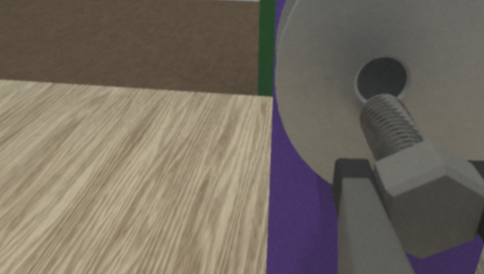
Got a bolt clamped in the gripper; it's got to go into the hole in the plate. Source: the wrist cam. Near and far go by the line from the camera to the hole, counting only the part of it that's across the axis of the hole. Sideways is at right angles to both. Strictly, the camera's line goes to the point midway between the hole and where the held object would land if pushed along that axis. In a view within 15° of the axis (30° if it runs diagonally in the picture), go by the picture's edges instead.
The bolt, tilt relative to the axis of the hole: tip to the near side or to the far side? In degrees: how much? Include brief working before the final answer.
If it were straight, the bolt would be seen about 27° from end-on
It's seen about 30° from end-on
Its rear end leans 30 - 27 = 3° to the far side, so its tip points to the near side
=> 3 deg to the near side

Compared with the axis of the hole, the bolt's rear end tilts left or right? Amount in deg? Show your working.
Tip at (381, 114)
50 mm back along its center line: (426, 203)
If it were straight, that would be at (419, 199)
The difference has a component of 5.0 px right
At about 4.17 px/mm, that's 5.0 / 4.17 = 1.2 mm
Its rear end leans asin(1.2 / 50) = 1° that way, so its tip points left
=> 1 deg right

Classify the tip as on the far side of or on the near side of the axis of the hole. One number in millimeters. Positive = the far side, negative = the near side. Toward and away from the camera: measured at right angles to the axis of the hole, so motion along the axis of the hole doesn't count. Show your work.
Tip at (381, 114), hole at (382, 81)
Gap along the axis ≈ 5.6 mm
Pushed straight in, it lands at (378, 107)
Its miss has a component of 21.6 px to the far side
Scale that way ≈ 2.63 px/mm
Offset = 21.6 / 2.63 = 8.2 mm
=> 8.2

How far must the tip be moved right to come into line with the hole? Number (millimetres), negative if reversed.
4.8

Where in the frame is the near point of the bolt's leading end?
(373, 97)

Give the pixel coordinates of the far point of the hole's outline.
(391, 102)

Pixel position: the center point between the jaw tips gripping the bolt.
(412, 176)

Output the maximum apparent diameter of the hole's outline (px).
52

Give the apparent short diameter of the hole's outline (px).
45

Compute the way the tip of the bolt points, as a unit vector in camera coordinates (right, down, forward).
[0.00, -0.51, 0.86]
